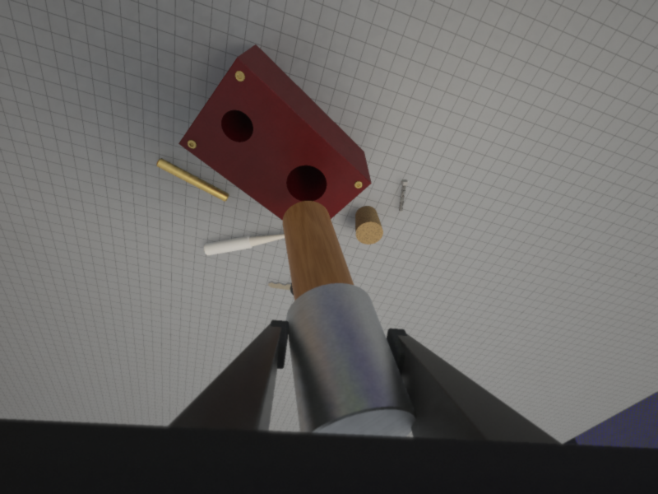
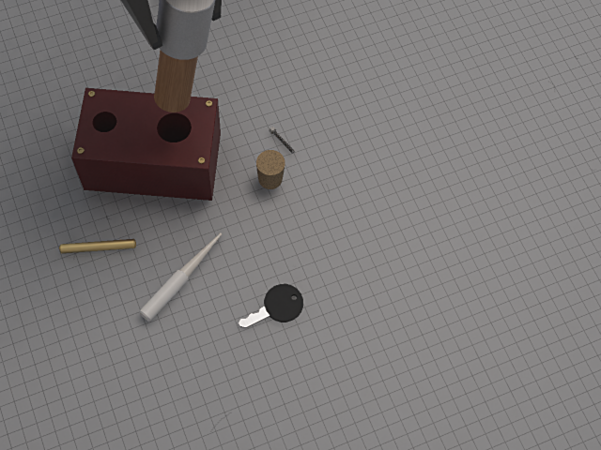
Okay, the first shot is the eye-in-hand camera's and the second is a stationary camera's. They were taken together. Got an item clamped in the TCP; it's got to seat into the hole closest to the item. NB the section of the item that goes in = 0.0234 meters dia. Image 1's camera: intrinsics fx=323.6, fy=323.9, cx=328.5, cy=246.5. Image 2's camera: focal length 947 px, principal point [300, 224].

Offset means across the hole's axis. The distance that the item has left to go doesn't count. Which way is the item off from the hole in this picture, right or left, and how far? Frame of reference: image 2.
Right, 1.9 mm

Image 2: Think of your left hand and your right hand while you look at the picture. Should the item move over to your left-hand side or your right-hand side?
It should move over to the left-hand side.

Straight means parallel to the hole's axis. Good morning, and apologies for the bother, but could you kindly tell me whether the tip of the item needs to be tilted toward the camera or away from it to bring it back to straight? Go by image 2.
Away

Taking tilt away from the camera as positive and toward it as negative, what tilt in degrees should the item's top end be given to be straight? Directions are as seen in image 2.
-4°

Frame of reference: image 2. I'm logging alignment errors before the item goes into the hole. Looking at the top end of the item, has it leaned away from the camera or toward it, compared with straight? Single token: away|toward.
away

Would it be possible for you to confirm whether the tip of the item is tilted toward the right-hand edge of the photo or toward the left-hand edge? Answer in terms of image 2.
It is tilted toward the left-hand edge.

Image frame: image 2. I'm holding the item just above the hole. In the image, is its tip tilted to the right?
No

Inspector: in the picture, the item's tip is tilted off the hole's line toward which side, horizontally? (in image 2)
Left
